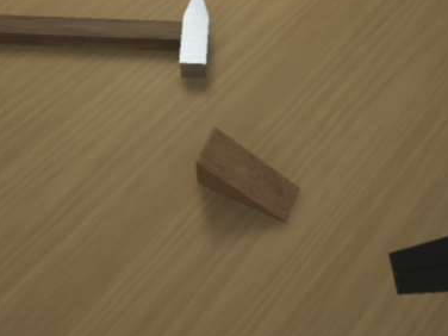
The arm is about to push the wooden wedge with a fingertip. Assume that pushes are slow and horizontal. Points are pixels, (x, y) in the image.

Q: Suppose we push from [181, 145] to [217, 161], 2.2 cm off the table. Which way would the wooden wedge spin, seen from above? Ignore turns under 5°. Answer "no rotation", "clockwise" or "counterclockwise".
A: no rotation
